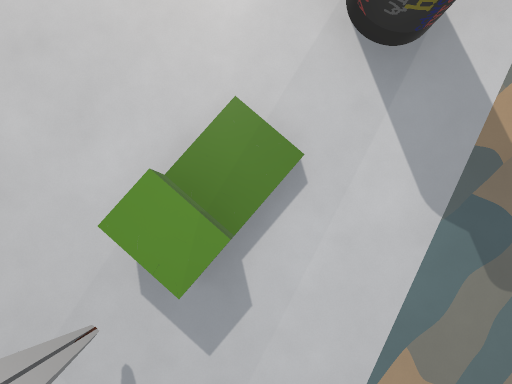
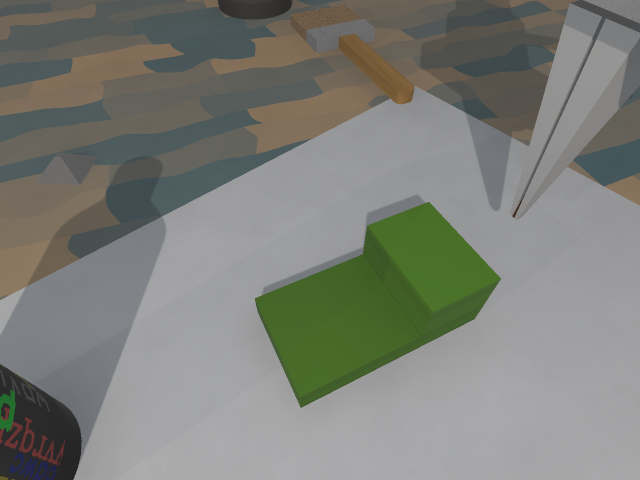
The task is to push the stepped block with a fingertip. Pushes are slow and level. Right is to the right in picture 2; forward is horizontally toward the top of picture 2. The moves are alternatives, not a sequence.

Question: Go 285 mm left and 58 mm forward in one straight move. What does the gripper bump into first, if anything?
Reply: Nothing

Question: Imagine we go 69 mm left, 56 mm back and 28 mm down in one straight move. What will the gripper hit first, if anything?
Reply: The stepped block

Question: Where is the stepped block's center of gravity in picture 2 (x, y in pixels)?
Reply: (389, 292)
